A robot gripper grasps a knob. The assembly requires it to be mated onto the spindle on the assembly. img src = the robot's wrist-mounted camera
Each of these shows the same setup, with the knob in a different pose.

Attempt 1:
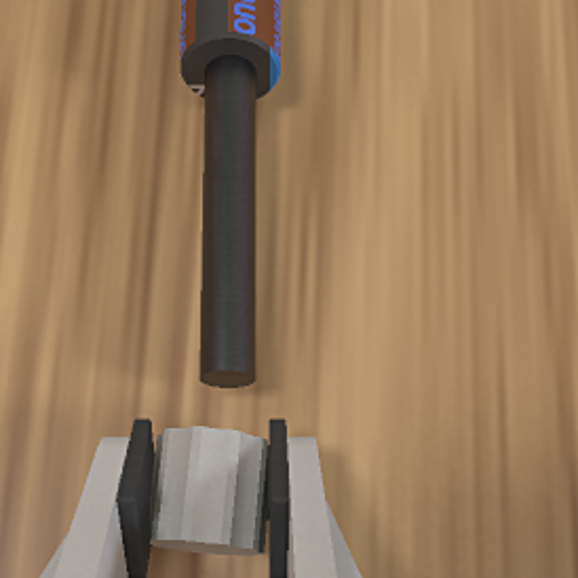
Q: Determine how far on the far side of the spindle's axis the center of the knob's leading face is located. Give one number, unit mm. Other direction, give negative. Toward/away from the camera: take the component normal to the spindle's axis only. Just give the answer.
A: 0.0
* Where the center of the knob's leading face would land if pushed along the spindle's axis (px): (216, 379)

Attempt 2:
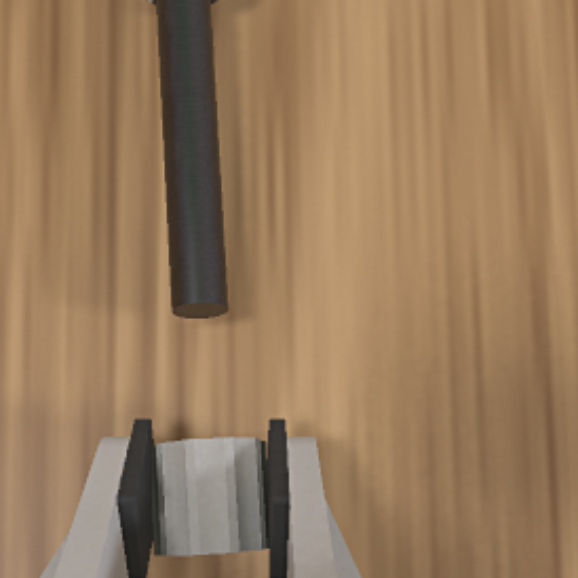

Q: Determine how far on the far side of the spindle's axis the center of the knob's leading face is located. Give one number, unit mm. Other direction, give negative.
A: 0.0
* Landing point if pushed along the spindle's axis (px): (200, 311)

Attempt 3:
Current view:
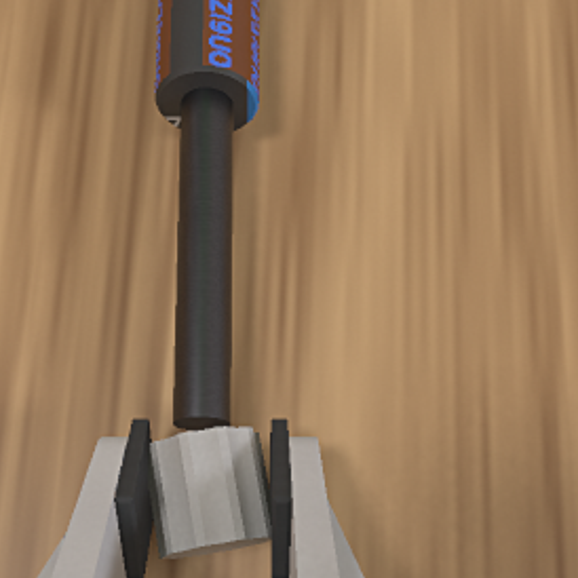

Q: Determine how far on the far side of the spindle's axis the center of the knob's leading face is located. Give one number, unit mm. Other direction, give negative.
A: 1.3
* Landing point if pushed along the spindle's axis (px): (201, 426)

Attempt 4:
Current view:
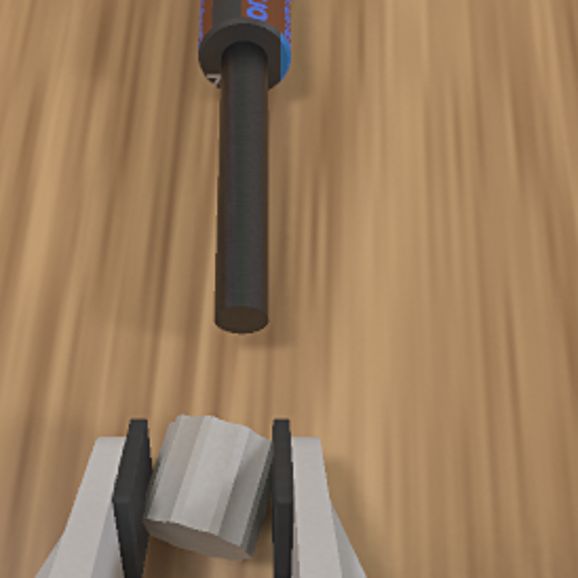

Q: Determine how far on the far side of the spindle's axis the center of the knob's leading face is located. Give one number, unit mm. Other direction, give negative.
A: 1.2
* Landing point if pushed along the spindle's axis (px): (227, 324)

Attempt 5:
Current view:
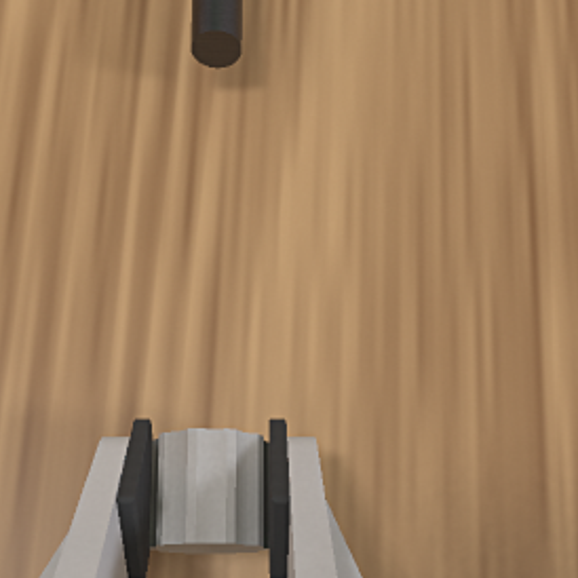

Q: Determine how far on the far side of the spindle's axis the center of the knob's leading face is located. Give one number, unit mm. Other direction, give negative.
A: 0.0
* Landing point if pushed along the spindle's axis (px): (216, 49)

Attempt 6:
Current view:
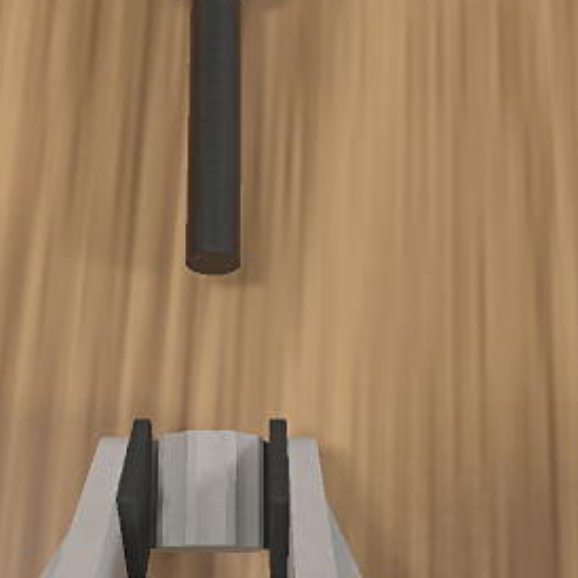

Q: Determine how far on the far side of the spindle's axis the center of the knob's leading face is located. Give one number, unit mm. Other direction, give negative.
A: 0.0
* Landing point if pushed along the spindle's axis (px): (213, 263)

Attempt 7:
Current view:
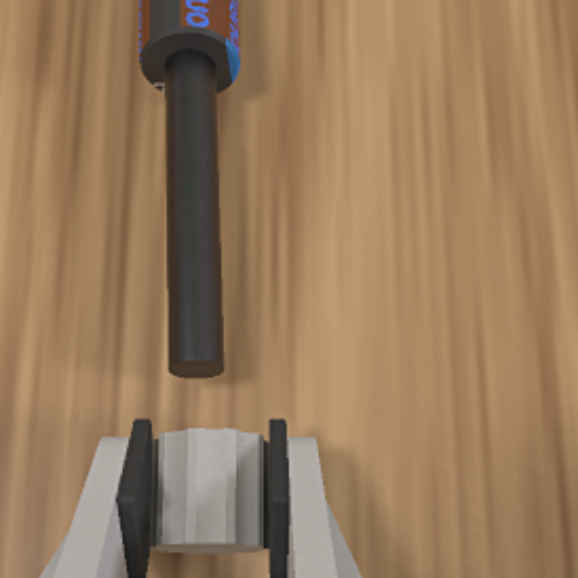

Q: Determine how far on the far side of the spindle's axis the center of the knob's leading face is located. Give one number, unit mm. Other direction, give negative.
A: -0.5
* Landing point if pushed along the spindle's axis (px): (209, 368)

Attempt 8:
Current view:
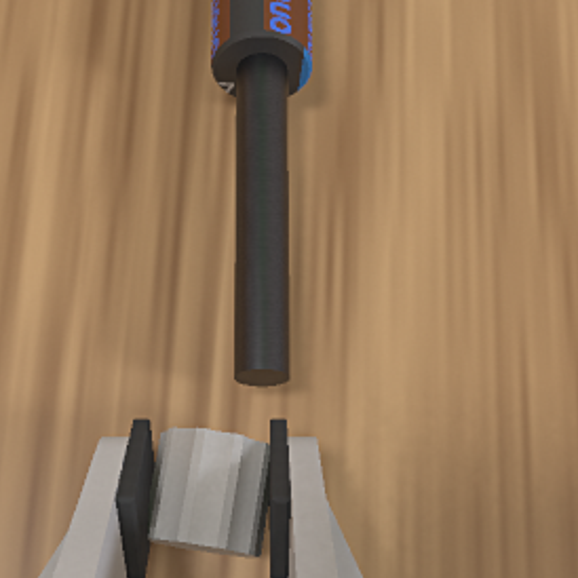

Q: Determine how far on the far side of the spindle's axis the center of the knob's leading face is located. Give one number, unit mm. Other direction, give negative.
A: 0.0
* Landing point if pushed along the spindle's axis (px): (219, 377)
